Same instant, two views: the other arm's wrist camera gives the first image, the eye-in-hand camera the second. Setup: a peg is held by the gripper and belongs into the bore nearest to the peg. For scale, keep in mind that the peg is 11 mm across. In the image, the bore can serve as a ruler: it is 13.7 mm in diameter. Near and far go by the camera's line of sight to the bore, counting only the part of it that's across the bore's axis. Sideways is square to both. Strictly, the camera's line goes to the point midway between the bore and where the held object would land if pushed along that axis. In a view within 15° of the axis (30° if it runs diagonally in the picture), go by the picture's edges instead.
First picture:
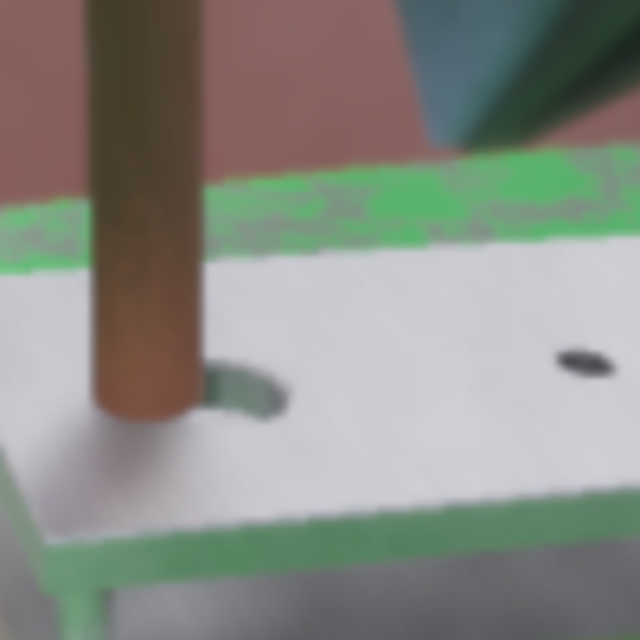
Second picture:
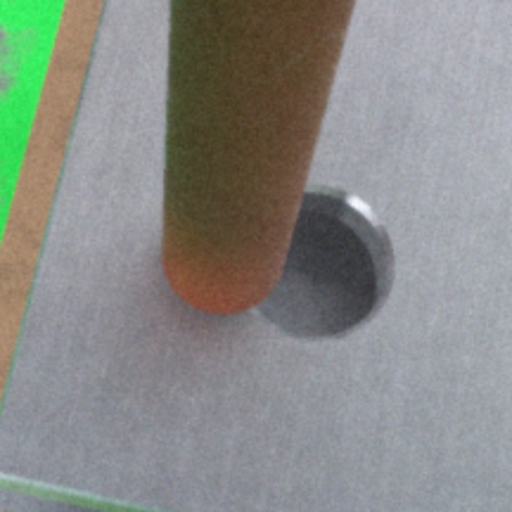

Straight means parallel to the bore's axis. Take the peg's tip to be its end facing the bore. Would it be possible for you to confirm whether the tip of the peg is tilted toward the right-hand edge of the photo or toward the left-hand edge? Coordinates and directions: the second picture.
It is tilted toward the right-hand edge.
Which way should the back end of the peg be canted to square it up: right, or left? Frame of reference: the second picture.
It should be canted right.
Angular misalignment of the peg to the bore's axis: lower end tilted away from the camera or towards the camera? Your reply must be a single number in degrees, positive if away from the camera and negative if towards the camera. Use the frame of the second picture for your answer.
2
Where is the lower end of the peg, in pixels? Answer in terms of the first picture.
(147, 395)
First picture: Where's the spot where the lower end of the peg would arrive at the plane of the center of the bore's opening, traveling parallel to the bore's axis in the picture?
(146, 405)
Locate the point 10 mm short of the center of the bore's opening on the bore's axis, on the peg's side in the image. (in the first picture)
(227, 298)
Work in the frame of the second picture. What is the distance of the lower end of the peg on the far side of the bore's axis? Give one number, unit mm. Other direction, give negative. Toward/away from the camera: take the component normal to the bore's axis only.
-3.2
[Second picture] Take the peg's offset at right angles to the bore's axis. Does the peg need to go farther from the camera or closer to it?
Farther from the camera, by 3.2 mm.
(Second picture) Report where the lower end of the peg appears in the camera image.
(222, 255)
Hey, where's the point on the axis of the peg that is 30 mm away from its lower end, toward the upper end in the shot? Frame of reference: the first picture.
(145, 103)
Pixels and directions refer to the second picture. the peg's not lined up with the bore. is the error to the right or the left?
to the left
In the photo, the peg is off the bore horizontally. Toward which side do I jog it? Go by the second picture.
The right side
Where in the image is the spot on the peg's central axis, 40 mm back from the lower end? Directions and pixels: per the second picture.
(250, 74)
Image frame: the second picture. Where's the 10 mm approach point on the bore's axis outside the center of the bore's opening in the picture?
(332, 225)
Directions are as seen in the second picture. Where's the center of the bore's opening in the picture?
(313, 261)
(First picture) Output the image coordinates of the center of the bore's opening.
(220, 391)
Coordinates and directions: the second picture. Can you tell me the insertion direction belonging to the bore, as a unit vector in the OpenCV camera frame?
[-0.10, 0.32, 0.94]
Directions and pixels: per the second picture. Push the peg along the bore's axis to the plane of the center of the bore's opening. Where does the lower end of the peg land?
(221, 258)
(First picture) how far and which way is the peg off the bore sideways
7.1 mm left
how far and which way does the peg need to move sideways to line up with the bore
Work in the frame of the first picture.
7.1 mm right
